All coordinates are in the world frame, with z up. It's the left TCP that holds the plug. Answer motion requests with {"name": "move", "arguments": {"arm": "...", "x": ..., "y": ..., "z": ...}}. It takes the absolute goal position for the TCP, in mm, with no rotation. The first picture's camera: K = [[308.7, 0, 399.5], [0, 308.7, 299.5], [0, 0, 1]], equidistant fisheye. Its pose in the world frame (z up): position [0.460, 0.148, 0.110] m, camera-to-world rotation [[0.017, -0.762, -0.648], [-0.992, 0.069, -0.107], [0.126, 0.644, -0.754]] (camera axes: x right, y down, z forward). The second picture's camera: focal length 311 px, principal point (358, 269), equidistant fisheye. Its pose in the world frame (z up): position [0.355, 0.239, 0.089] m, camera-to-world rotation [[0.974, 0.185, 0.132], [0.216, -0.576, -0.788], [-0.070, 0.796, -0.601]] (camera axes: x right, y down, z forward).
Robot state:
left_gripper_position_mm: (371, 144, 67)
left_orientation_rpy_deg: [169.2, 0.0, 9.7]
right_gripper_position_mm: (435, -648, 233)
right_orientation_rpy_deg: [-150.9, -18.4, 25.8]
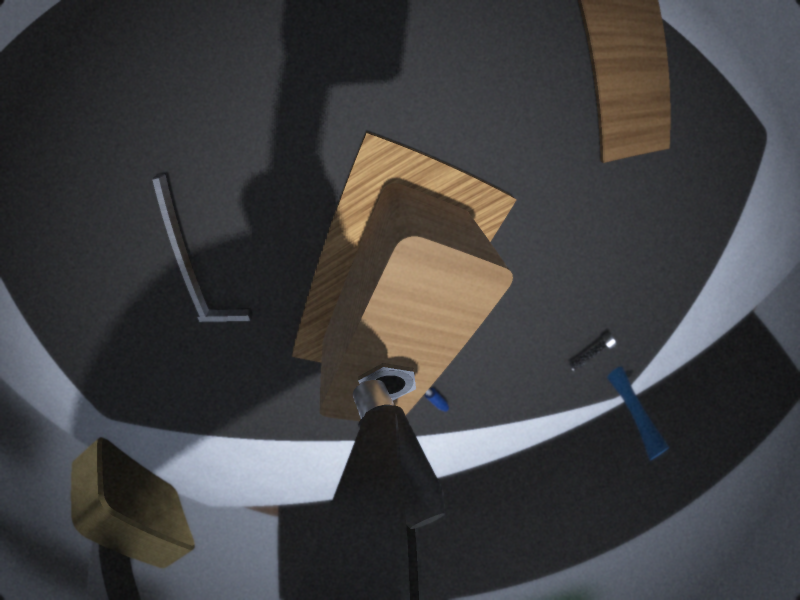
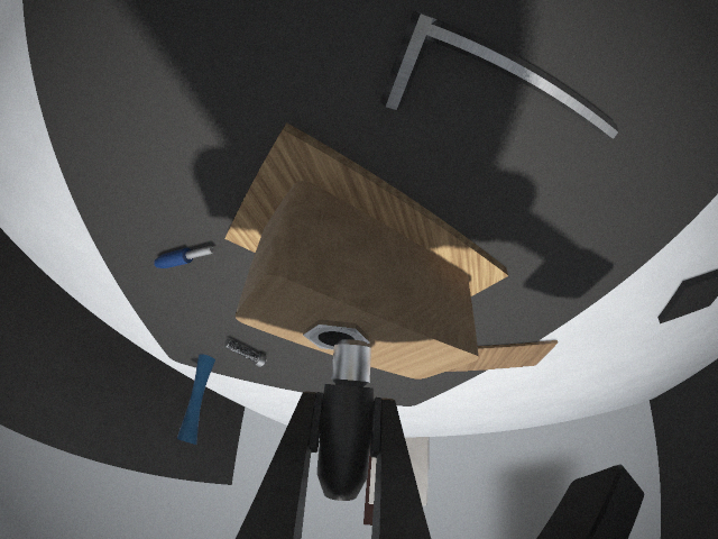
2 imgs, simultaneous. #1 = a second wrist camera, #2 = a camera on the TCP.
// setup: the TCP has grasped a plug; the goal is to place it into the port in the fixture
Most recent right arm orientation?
[-150.9, -18.4, 25.8]

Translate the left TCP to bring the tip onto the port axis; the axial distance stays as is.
{"name": "move", "arguments": {"arm": "left", "x": 366, "y": 137, "z": 67}}
